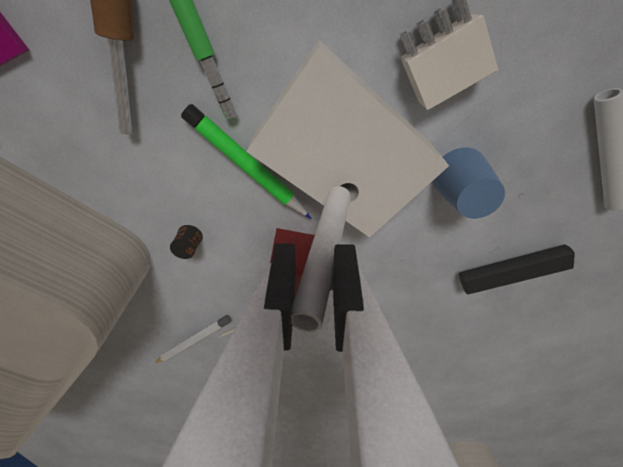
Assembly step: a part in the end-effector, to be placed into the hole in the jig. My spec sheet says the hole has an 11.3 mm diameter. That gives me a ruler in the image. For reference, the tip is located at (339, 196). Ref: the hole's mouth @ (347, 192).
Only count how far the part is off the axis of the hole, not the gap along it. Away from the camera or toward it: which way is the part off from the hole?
toward
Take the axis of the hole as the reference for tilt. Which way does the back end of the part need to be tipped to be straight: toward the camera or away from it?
The back end needs to be tipped toward the camera.
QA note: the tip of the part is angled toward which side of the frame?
Right
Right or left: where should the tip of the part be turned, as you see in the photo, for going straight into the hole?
left
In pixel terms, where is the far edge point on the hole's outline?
(348, 202)
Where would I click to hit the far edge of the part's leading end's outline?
(340, 205)
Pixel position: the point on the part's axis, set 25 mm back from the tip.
(330, 228)
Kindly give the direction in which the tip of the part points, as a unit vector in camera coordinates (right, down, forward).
[0.21, -0.64, 0.74]
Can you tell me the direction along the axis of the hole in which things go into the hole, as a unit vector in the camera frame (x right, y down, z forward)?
[0.02, -0.58, 0.81]
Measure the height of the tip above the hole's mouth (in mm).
6.7
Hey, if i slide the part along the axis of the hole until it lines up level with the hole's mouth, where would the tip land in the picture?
(338, 189)
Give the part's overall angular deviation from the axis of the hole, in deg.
12
